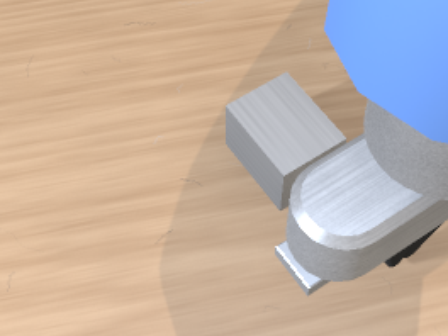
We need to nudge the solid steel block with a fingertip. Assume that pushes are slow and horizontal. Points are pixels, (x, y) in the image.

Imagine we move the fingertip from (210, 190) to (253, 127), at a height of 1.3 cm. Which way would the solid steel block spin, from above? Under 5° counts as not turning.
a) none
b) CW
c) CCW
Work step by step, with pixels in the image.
In the image, it goes mostly up.
The center of mass is at (283, 141).
The push's line passes left of the center of mass.
Pushing up, left of the center of mass, turns it clockwise.
Answer: b
